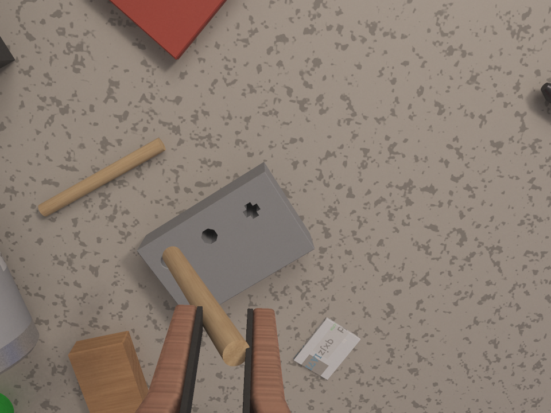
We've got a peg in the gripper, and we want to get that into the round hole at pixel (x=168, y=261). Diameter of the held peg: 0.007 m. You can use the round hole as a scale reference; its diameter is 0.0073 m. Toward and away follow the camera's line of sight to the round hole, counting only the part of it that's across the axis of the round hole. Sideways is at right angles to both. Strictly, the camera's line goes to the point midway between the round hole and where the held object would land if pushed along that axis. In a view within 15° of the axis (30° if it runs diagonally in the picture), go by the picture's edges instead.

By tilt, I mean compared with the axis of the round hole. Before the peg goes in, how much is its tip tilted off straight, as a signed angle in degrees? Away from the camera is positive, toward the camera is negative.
+10°
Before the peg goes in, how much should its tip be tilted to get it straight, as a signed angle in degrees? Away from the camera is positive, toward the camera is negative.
-10°
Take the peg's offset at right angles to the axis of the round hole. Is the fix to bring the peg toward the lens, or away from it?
Away from the lens, 29 mm.
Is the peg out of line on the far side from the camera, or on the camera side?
On the camera side, 29 mm.
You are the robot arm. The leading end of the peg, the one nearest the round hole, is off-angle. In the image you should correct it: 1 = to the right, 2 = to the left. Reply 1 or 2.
1
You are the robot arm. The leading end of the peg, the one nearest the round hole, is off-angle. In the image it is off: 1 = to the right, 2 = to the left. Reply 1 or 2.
2
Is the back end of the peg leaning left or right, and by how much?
Right, 19°
